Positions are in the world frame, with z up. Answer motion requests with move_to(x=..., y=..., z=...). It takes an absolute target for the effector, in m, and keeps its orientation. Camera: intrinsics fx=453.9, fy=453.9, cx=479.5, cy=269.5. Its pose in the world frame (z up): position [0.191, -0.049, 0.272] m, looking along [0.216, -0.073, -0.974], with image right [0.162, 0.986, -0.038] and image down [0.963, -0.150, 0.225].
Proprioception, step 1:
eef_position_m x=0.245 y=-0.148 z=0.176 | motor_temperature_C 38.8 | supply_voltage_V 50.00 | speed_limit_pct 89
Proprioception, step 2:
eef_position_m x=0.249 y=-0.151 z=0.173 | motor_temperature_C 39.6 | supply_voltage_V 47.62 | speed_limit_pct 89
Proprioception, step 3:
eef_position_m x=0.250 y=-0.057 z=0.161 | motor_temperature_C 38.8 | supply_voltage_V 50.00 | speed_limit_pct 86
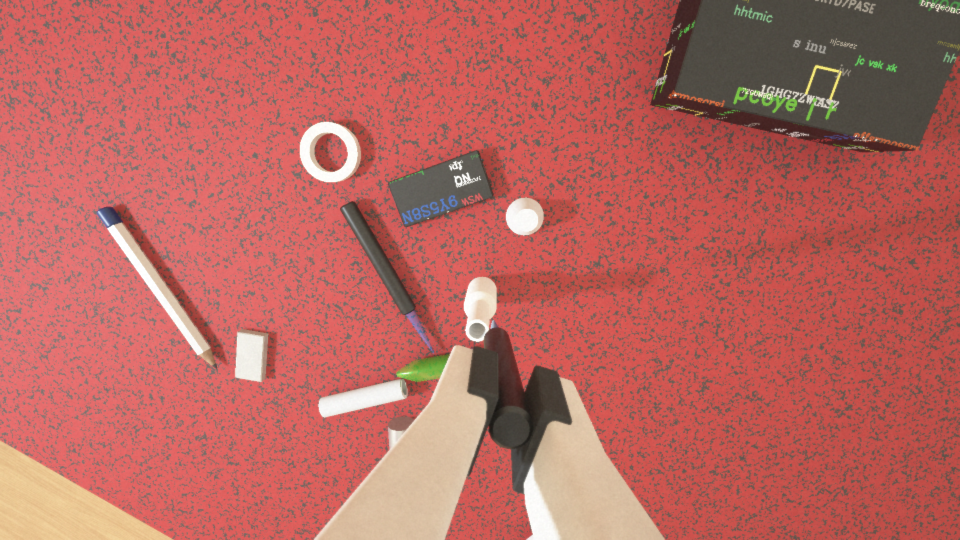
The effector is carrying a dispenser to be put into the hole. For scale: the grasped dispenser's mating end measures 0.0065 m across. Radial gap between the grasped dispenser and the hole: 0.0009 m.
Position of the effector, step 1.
x=0.245 y=-0.148 z=0.176
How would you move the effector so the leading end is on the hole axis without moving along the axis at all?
move_to(x=0.256, y=-0.066, z=0.161)
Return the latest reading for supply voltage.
50.00 V
